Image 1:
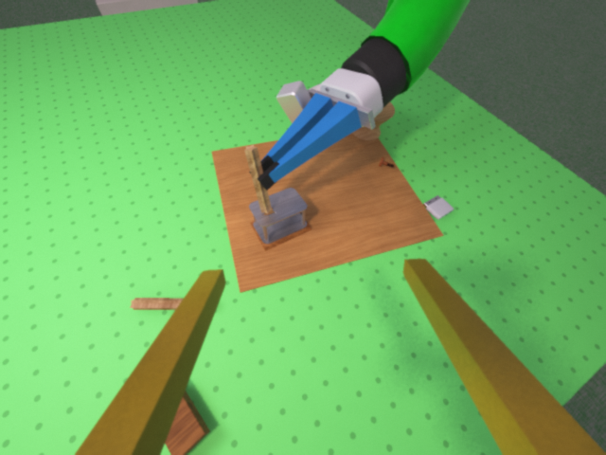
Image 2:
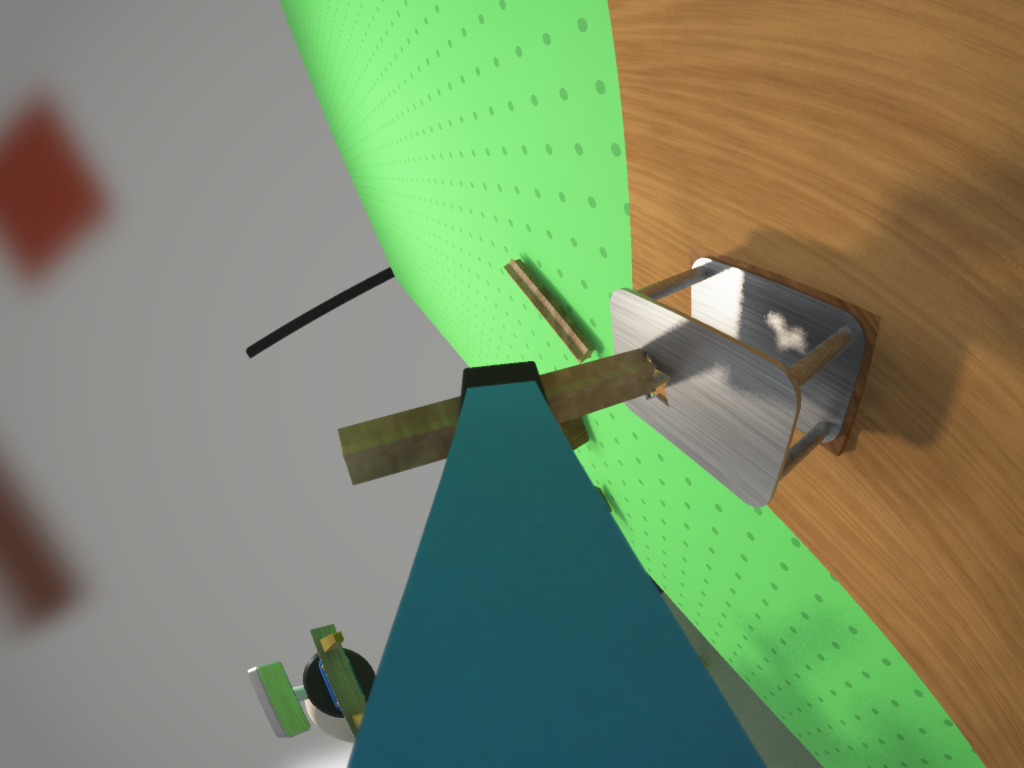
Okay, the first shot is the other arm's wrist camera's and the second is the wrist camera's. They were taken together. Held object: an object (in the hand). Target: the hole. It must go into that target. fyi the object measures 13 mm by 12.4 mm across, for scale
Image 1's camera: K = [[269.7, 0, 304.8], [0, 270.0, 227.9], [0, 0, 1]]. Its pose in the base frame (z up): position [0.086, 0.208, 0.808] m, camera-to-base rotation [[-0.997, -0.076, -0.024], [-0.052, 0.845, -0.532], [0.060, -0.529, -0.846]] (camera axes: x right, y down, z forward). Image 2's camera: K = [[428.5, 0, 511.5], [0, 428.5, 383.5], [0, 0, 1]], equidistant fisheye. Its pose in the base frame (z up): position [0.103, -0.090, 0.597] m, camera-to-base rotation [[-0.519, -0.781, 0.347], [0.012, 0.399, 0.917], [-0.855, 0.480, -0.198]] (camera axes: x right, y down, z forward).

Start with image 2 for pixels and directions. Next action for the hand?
Tilt the object's rear end 8 degrees down in the image and 6 degrees away from the camera, pivoting on its tip. Roll it 6 degrees clockwise, as seen from its rear end. Shift the object 3 mm down in the image. Then slide it straight in.
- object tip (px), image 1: (266, 210)
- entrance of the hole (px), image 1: (269, 212)
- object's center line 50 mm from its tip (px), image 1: (257, 175)
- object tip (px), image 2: (644, 371)
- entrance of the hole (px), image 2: (652, 380)
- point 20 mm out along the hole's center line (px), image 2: (596, 410)
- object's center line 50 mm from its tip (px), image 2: (479, 420)
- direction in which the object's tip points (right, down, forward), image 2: [0.91, -0.24, 0.34]
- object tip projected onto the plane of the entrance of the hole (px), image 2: (647, 369)
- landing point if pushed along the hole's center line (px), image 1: (266, 211)
